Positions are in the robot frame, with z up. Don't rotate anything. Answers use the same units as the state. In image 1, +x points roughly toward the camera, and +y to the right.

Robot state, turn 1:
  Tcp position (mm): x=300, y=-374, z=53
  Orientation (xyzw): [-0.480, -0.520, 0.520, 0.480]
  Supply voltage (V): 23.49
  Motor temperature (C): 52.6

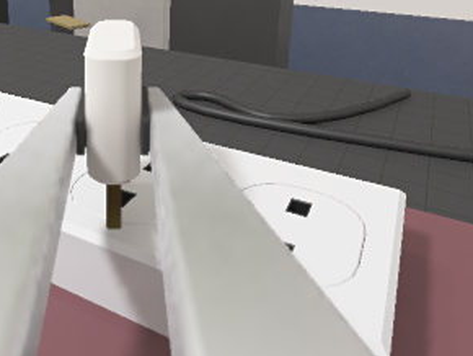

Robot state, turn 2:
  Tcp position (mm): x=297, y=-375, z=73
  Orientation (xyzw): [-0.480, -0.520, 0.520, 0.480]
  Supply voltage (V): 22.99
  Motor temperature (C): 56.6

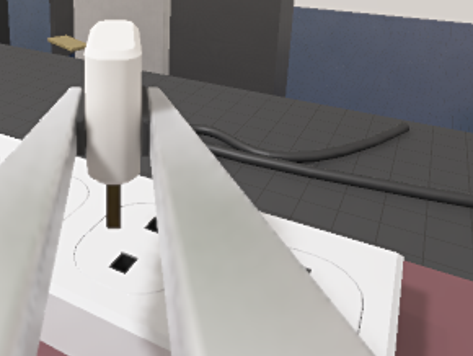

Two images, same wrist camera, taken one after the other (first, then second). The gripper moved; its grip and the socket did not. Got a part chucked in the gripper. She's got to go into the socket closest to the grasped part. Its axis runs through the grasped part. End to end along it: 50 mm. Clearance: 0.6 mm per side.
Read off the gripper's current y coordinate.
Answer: -375 mm
